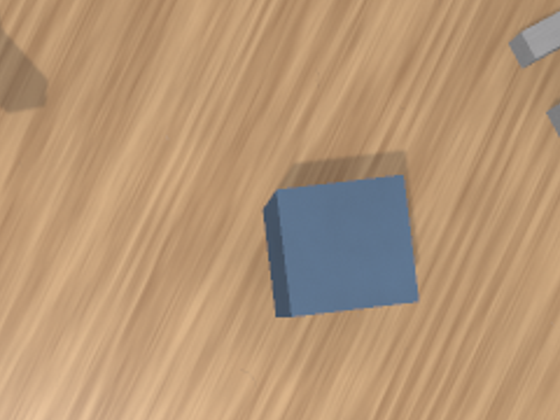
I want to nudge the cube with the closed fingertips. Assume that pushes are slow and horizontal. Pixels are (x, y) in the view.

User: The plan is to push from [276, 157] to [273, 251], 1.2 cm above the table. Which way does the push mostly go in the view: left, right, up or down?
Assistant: down

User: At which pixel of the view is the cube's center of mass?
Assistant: [334, 251]

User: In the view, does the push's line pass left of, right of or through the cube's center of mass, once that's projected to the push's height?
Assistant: Left of it

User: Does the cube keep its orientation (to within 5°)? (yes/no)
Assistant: no
